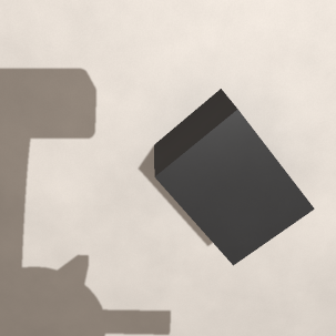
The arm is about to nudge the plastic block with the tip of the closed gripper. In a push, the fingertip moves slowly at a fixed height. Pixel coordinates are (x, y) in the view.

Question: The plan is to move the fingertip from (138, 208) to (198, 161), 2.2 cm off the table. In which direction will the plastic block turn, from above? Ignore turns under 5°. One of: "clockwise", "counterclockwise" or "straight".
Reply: clockwise
